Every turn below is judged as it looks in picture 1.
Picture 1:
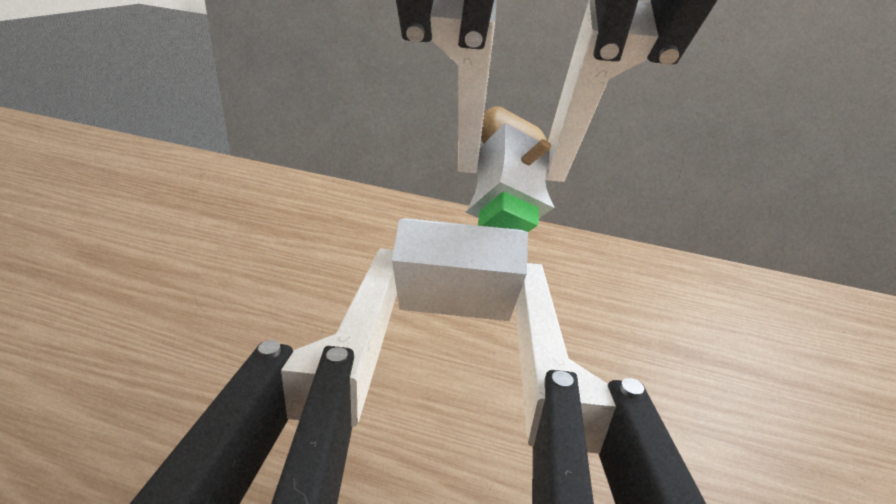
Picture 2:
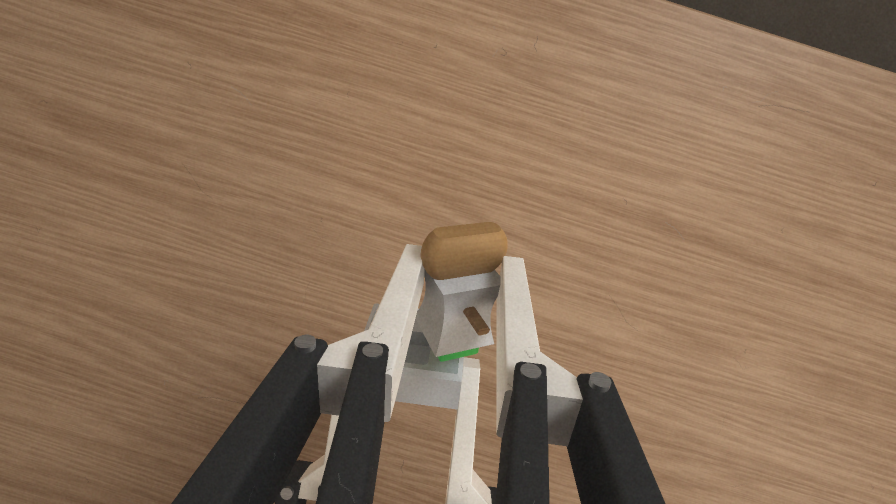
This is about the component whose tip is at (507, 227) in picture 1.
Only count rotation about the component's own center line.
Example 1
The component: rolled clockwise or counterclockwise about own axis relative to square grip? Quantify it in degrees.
clockwise, 28.0°
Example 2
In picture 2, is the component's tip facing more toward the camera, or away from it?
away
